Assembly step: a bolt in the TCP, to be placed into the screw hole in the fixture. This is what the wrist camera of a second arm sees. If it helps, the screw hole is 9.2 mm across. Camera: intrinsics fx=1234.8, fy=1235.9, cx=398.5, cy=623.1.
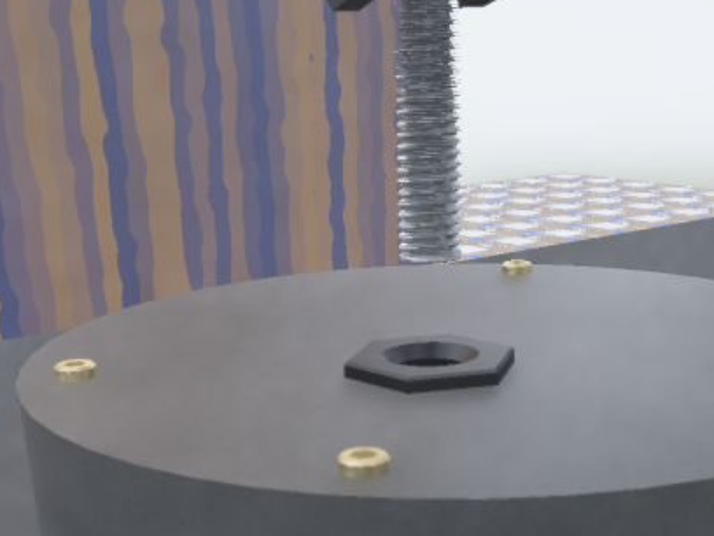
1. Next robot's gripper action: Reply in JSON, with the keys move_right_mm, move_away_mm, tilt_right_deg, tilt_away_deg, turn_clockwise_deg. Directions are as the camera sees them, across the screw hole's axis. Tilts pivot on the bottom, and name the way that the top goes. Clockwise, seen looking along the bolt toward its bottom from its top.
{"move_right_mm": -0.1, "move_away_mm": 0.4, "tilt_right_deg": 0, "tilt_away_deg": 0, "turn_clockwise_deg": 0}
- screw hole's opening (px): (430, 353)
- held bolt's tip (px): (430, 258)
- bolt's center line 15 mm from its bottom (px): (429, 128)
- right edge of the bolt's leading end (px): (461, 257)
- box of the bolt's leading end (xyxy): [400, 252, 461, 264]
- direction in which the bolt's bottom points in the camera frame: [0.02, 0.89, 0.45]
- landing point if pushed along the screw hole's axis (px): (431, 354)
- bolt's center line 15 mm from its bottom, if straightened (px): (429, 128)
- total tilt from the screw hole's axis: 0°
